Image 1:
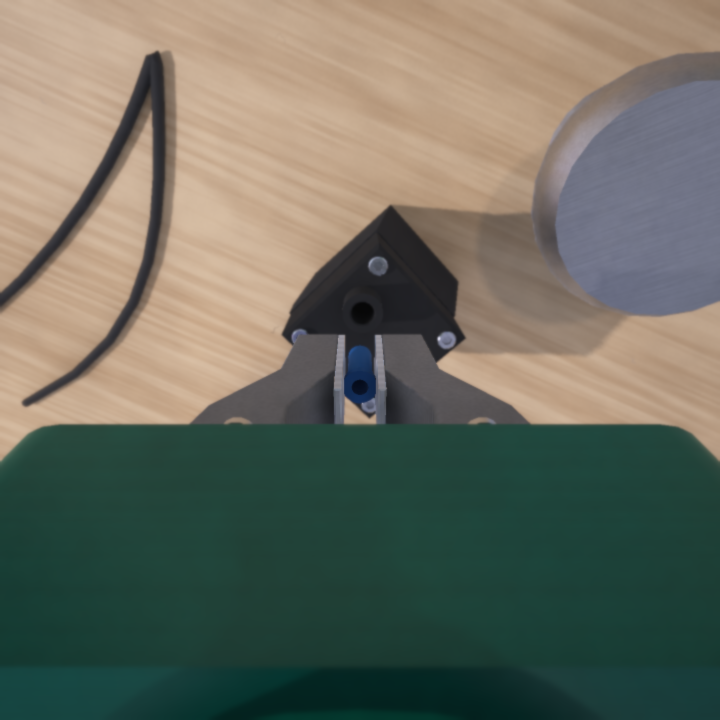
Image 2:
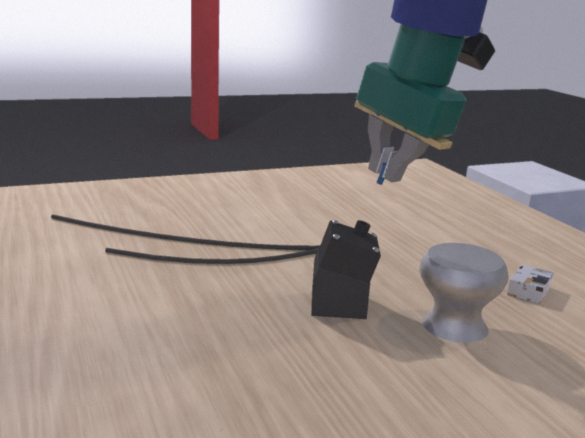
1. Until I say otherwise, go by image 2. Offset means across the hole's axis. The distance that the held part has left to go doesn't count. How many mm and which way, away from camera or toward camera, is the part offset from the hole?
0.7 mm away from the camera.
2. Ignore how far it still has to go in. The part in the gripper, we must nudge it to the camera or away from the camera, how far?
To the camera, 0.7 mm.
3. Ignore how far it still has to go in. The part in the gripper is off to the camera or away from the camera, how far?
Away from the camera, 0.7 mm.
